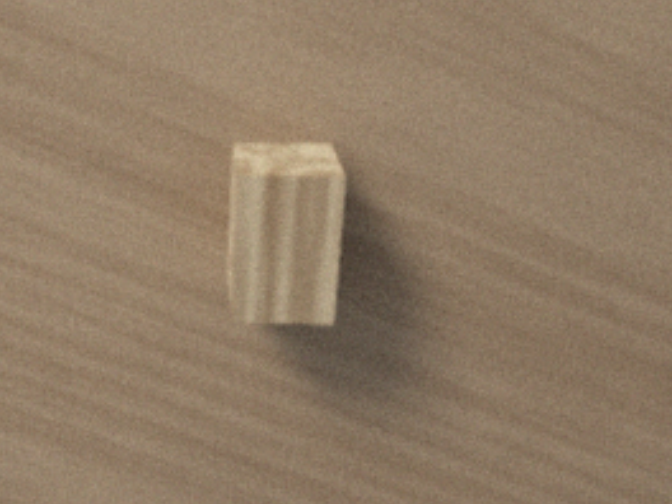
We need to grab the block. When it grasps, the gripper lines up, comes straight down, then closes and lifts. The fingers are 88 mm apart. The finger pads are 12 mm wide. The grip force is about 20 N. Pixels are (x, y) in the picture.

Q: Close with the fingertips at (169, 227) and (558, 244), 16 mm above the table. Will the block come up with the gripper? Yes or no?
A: Yes
